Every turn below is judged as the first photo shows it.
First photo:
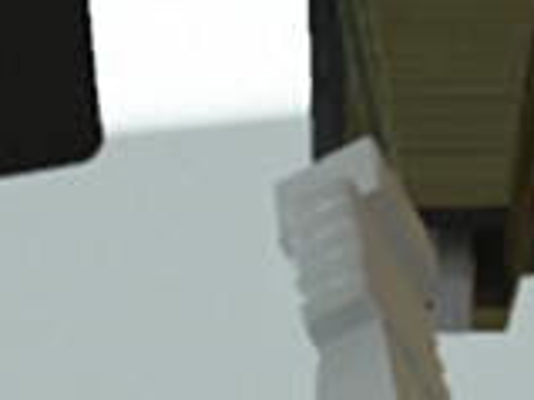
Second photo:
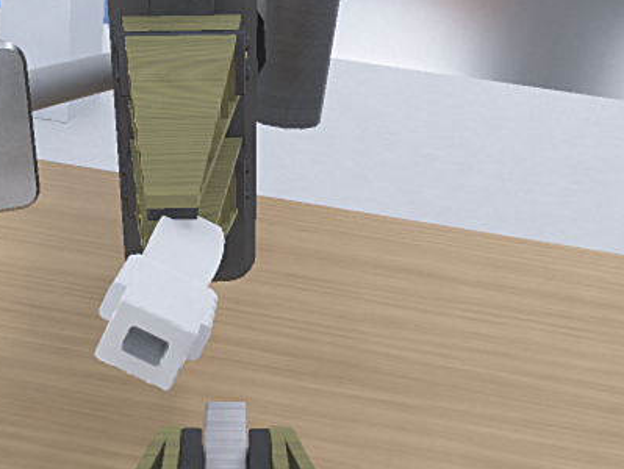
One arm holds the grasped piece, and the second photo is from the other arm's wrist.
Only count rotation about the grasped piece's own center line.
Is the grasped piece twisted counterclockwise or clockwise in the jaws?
counterclockwise
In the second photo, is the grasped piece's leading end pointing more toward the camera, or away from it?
toward
